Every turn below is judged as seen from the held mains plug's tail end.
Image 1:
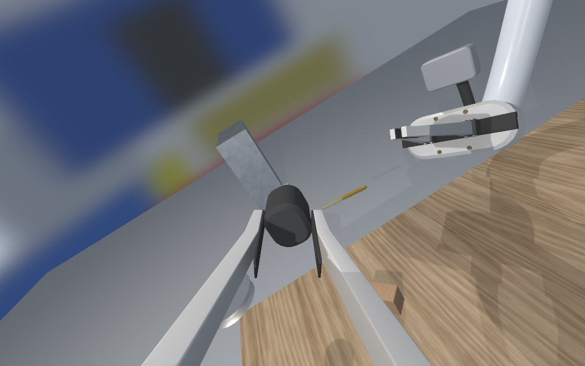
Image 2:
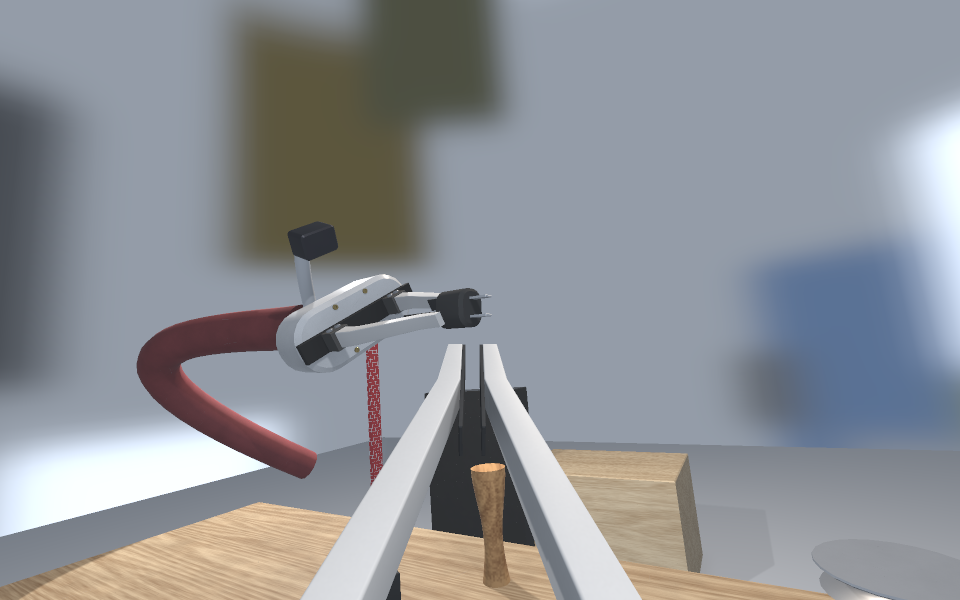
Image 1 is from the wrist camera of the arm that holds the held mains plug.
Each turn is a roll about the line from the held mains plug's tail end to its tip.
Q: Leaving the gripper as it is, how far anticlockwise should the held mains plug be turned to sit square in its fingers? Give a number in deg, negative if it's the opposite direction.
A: -29

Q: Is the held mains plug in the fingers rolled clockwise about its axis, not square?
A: No
